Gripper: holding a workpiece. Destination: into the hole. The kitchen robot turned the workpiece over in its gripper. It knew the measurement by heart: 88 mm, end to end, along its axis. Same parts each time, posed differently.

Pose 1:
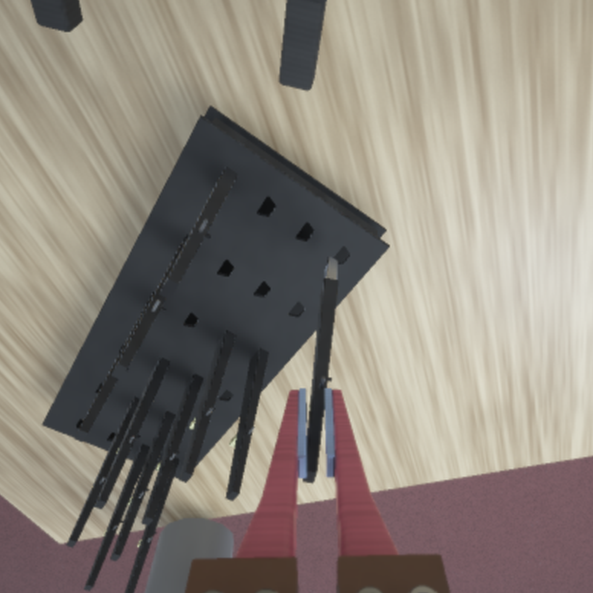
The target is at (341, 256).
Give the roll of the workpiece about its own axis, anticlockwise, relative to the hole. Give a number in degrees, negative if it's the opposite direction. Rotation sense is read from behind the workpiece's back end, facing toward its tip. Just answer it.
24

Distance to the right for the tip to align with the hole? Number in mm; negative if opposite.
4.0

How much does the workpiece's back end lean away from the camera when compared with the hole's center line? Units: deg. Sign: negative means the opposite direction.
6

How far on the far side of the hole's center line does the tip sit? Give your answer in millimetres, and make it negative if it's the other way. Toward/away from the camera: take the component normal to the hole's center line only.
-1.9
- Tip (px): (331, 265)

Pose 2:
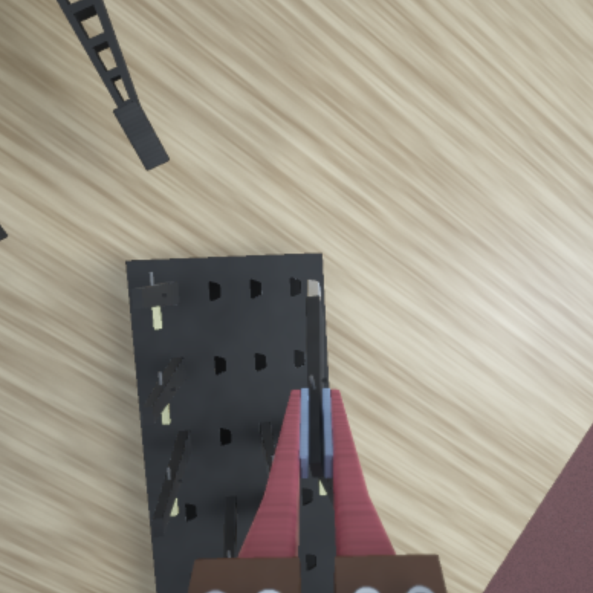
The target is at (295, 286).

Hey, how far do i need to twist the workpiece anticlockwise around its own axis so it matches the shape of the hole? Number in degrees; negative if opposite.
-9

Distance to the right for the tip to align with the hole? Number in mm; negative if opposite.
-4.3

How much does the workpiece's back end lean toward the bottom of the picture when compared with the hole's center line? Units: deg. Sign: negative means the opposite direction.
28

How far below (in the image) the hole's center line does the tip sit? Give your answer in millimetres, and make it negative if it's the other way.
0.2
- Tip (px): (314, 287)

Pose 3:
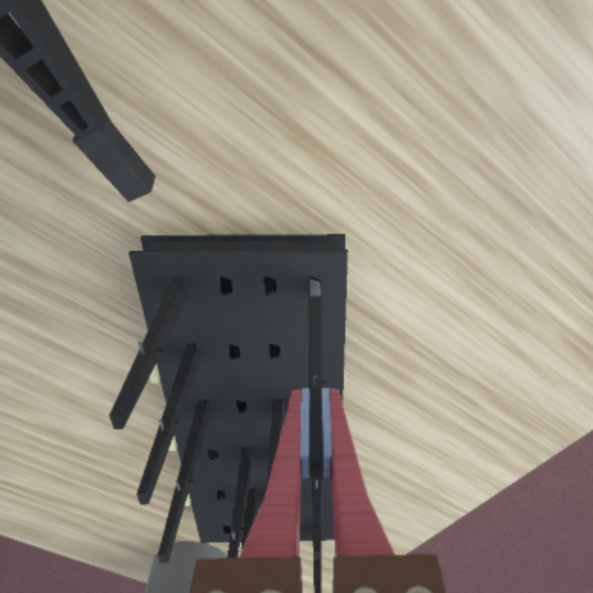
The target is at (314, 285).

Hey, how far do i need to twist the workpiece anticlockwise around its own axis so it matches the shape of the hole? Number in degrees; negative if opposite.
0

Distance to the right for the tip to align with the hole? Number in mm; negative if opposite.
0.0

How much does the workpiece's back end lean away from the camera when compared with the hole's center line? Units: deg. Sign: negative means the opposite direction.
0

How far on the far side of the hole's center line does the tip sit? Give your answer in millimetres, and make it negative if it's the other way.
0.0
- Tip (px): (314, 287)

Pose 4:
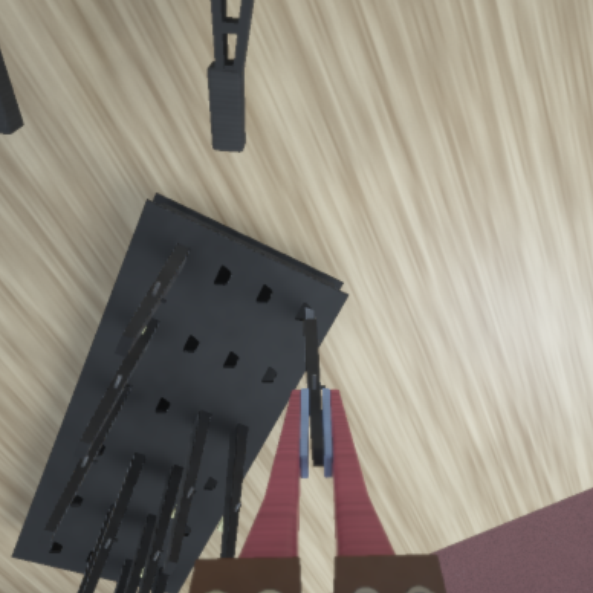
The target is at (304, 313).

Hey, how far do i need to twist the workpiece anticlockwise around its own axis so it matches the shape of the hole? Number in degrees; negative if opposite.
-28

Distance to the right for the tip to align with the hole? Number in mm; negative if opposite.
-1.8

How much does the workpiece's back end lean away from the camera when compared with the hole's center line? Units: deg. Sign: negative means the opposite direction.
-2

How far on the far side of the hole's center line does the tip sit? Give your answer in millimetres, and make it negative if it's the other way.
1.7
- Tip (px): (309, 316)

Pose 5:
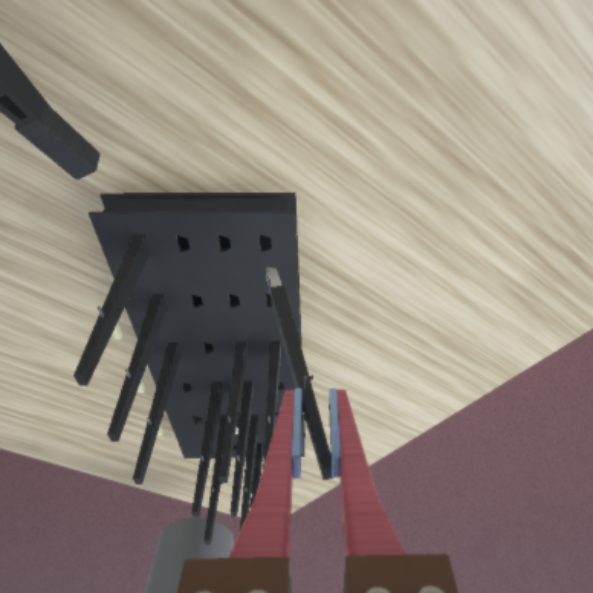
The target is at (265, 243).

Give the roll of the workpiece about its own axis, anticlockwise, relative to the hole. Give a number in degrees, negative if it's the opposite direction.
0

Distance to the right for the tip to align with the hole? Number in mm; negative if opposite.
-3.7

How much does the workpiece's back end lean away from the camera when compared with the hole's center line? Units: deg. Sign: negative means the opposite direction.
-7

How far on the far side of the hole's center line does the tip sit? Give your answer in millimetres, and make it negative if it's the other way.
-3.7
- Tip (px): (271, 274)

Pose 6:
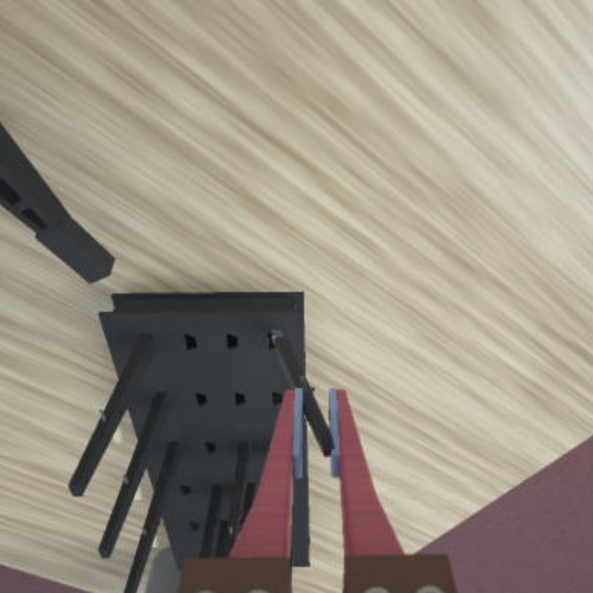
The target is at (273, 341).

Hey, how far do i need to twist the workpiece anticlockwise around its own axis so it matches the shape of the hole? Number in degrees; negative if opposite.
-8

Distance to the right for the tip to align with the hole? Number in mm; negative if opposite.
-1.6

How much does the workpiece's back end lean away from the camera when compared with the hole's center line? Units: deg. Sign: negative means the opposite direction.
-20

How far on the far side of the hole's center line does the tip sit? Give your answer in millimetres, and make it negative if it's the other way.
-6.0
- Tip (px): (277, 337)

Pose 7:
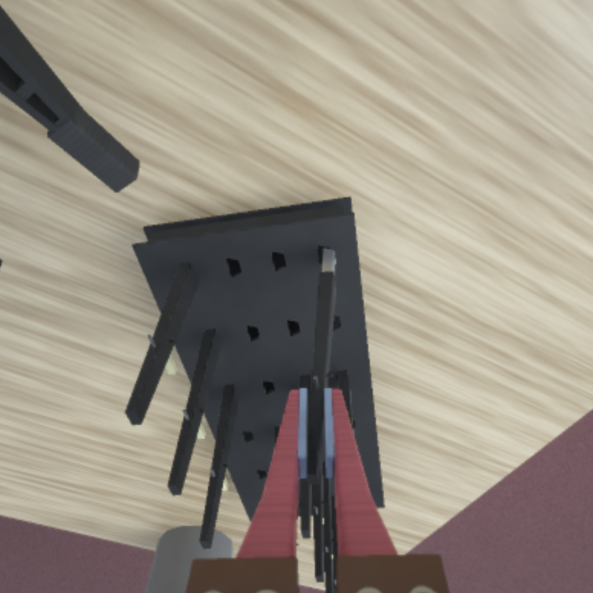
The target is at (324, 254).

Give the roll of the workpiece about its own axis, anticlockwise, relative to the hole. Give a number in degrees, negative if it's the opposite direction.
-2

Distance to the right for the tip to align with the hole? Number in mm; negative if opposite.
-2.1

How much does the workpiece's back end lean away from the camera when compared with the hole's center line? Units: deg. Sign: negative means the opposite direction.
8

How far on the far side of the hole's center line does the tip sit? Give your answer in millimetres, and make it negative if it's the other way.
-0.5
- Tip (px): (330, 256)

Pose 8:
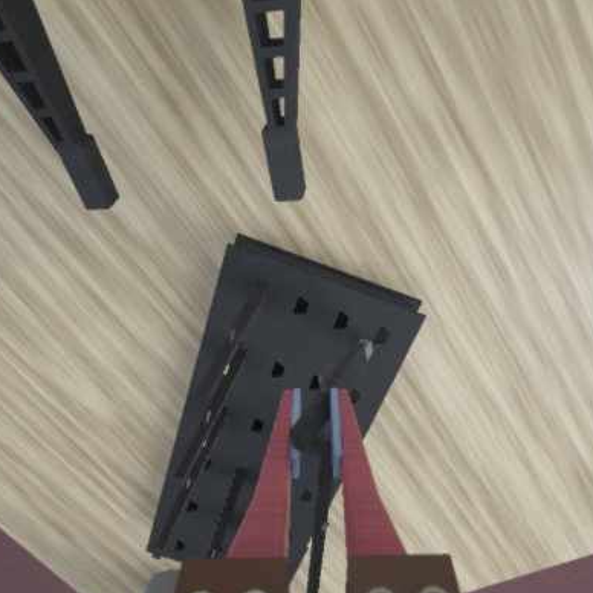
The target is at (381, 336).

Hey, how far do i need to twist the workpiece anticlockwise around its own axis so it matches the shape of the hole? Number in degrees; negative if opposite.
-37

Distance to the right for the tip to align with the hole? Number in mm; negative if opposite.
6.1

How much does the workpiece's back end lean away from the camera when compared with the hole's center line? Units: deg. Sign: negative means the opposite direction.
-14

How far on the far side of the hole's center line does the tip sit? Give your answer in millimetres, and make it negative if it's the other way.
3.3
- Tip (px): (367, 346)
